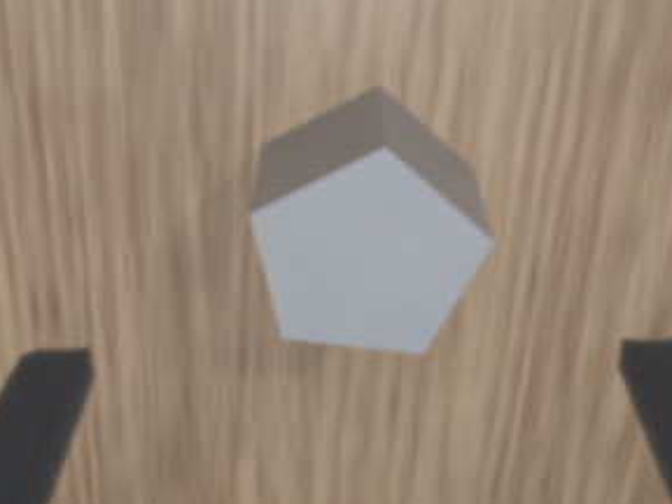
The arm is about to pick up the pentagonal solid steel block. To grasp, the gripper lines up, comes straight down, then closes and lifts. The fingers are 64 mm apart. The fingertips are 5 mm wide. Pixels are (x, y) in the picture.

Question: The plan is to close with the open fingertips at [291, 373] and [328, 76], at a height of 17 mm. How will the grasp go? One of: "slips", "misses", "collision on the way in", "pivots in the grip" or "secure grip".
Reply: secure grip
